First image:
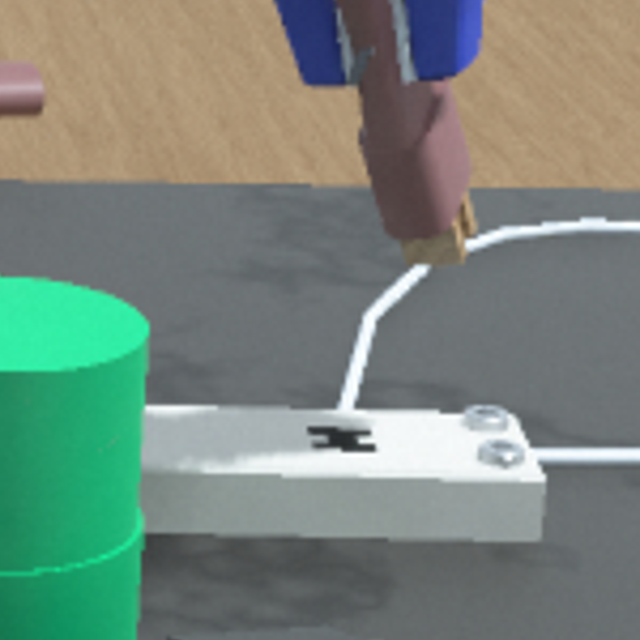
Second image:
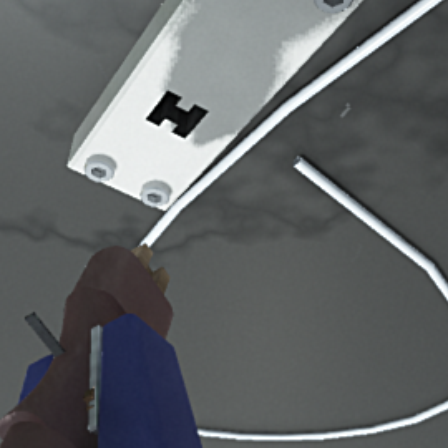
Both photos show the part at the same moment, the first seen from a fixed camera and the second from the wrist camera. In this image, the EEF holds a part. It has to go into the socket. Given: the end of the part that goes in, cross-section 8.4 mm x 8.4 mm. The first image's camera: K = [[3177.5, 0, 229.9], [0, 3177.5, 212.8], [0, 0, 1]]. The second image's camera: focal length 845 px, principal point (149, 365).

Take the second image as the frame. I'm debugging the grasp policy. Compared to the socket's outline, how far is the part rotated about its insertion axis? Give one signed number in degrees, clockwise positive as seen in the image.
23°
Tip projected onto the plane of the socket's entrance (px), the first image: (426, 434)
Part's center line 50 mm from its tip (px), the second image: (68, 433)
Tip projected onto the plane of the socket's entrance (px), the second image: (158, 158)
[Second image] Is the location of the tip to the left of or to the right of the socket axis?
Left
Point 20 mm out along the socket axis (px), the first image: (352, 305)
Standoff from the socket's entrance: 28.0 mm
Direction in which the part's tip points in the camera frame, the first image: [0.25, 0.79, 0.56]
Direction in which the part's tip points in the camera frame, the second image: [0.20, -0.57, 0.80]
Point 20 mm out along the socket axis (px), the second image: (164, 195)
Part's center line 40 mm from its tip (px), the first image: (377, 13)
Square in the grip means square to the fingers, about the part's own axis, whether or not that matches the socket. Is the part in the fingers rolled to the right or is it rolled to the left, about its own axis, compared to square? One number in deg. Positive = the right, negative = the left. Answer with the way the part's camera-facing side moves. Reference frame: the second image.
1
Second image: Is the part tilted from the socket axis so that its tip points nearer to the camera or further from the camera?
Further
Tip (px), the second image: (140, 268)
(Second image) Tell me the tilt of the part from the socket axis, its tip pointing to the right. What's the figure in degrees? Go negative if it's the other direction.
7
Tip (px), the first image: (442, 248)
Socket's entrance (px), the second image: (176, 115)
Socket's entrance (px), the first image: (342, 439)
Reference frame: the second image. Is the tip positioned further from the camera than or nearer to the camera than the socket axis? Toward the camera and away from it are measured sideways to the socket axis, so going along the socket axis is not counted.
Further
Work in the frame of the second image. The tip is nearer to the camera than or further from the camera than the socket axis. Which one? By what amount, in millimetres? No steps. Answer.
Further, 12.5 mm
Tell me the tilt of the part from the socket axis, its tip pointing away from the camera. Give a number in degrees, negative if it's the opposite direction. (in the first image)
20
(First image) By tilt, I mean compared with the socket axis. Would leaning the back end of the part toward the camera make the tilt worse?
Yes
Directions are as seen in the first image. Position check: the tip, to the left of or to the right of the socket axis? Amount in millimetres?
Right, 11.8 mm
